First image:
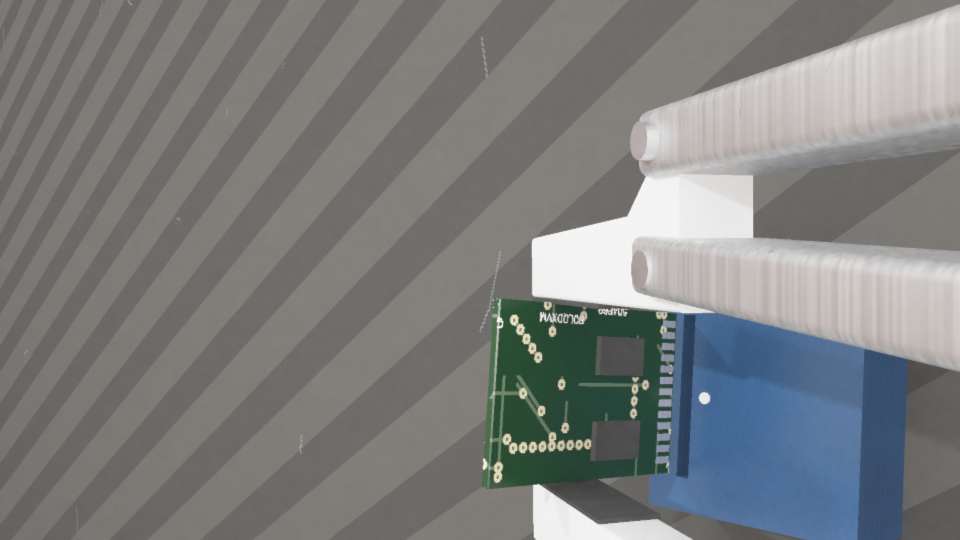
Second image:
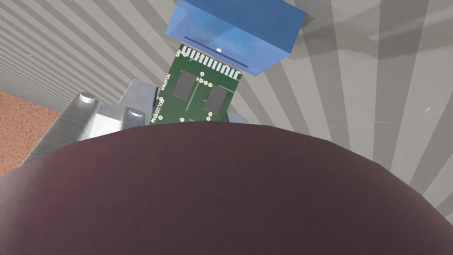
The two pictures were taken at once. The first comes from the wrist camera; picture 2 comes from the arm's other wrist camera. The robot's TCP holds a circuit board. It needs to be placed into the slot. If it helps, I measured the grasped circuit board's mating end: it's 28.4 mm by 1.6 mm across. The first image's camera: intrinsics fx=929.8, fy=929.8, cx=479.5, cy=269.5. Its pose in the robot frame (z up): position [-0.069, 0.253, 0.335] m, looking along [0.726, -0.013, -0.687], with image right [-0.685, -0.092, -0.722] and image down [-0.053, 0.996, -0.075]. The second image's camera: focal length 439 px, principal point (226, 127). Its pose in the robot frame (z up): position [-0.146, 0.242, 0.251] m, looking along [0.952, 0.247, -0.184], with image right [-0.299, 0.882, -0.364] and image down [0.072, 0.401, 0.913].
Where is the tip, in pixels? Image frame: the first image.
(669, 392)

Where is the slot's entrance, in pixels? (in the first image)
(686, 395)

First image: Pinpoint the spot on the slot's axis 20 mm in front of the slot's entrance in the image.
(617, 397)

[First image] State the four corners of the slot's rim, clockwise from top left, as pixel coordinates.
(684, 314), (695, 315), (688, 478), (676, 476)

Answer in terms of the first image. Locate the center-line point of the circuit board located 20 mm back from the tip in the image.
(594, 392)

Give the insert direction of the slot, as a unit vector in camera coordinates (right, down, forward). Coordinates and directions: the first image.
[0.72, 0.08, 0.69]

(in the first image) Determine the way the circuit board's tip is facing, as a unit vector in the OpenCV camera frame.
[0.76, 0.08, 0.65]

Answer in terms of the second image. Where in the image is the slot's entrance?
(216, 52)

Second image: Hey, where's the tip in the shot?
(212, 58)

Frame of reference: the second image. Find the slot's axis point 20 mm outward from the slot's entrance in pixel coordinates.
(198, 95)

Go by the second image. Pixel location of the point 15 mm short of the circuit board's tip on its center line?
(198, 91)

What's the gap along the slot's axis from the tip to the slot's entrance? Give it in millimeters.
2.8 mm

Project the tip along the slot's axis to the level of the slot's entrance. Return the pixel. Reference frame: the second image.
(214, 52)

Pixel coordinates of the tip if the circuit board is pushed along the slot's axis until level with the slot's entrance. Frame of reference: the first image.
(678, 392)

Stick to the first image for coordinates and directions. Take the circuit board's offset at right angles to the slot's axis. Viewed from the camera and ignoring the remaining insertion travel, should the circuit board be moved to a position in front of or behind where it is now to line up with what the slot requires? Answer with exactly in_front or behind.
in_front

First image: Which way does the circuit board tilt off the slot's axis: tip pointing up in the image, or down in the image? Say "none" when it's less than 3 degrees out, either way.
none

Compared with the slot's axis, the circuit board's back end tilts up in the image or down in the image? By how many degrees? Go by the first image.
Up, 1 degree

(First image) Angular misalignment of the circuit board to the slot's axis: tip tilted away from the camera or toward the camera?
Toward

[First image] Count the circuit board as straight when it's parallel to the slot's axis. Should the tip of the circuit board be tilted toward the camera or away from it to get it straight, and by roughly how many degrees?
Away from the camera, 3°
